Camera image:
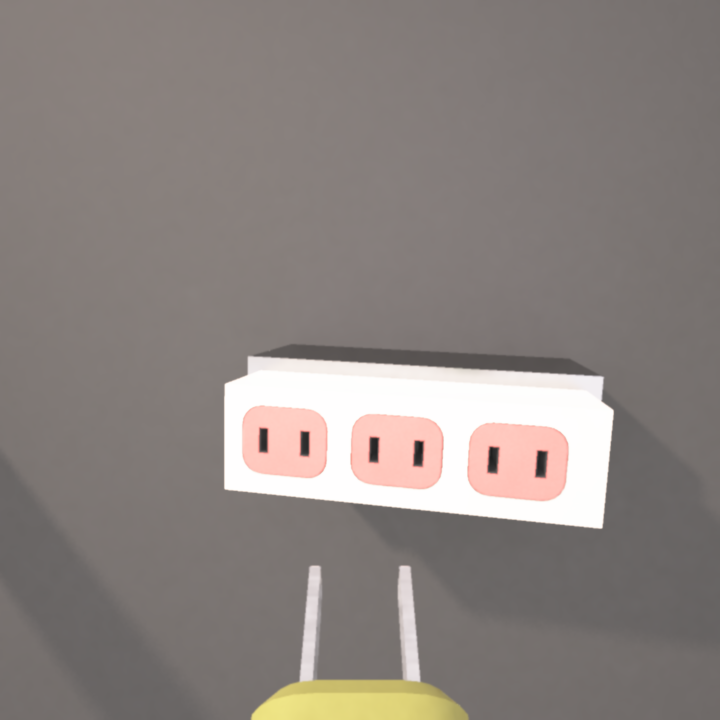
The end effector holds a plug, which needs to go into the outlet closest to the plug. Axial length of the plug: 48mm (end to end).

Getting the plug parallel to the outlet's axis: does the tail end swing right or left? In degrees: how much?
Left, 17°
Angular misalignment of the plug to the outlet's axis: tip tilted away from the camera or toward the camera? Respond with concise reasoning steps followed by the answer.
Tip at (360, 577)
10 mm back along its center line: (360, 647)
If it were straight, that would be at (346, 618)
The difference has a component of 27.9 px away from the camera
At about 7.03 px/mm, that's 27.9 / 7.03 = 4.0 mm
Its tail end leans asin(4.0 / 10) = 24° that way, so its tip points toward the camera
So: Toward
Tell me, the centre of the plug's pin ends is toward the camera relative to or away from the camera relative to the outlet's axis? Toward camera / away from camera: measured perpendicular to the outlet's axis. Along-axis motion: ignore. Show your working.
Tip at (360, 577), outlet at (396, 451)
Gap along the axis ≈ 73.4 mm
Pushed straight in, it lands at (406, 441)
Its miss has a component of 13.1 px toward the camera
Scale that way ≈ 3.41 px/mm
Offset = 13.1 / 3.41 = 3.8 mm
So: Toward
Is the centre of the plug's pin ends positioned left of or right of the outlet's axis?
Right
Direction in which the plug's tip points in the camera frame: [0.00, -0.57, 0.82]
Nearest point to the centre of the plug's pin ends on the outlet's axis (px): (341, 595)
